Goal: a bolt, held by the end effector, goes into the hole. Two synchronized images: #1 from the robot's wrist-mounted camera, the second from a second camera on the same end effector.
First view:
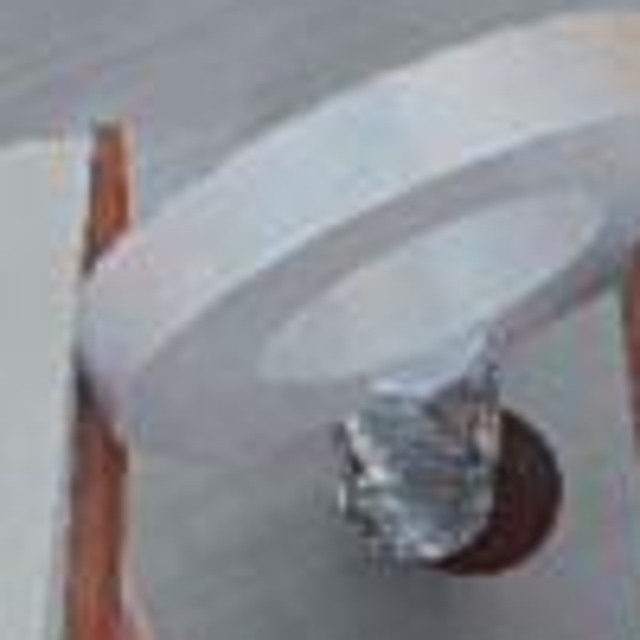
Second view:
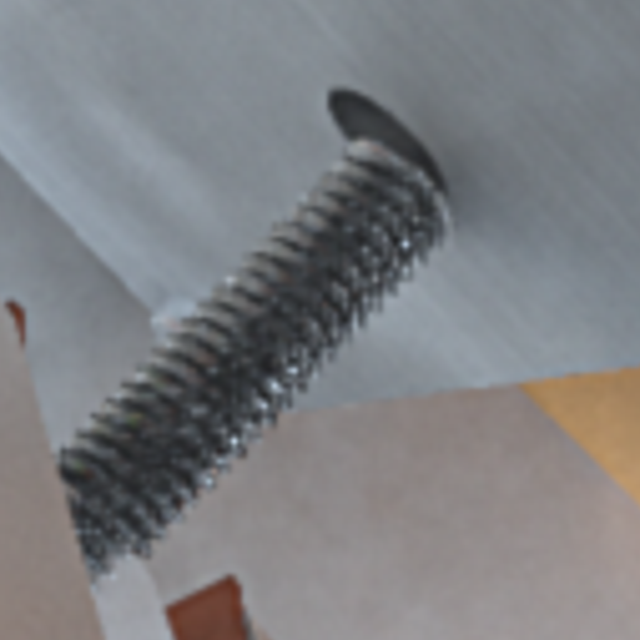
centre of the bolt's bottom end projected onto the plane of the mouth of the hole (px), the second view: (408,182)
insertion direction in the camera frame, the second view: [0.68, -0.70, 0.22]
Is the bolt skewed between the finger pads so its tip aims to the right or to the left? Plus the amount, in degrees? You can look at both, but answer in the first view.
0°
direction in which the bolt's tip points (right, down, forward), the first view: [0.01, 0.35, 0.94]
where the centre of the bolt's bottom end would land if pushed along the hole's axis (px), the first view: (415,486)
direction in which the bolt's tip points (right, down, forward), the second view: [0.68, -0.70, 0.21]
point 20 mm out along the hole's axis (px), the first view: (483,303)
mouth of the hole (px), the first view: (473,489)
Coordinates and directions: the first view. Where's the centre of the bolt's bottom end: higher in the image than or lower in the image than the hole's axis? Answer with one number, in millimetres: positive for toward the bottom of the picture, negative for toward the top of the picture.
0
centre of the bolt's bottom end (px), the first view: (415,485)
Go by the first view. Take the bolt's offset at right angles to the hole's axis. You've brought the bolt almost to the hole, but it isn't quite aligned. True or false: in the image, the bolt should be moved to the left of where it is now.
False
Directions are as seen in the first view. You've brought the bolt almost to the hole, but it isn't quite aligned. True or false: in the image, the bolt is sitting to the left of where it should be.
True
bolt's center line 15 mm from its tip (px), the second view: (119,486)
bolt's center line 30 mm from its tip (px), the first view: (407,178)
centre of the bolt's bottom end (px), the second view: (405,185)
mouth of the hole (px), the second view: (386,146)
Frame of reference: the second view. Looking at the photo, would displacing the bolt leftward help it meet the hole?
Yes
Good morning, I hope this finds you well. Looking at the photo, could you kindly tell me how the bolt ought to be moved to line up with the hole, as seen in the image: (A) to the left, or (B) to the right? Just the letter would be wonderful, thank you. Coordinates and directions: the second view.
A
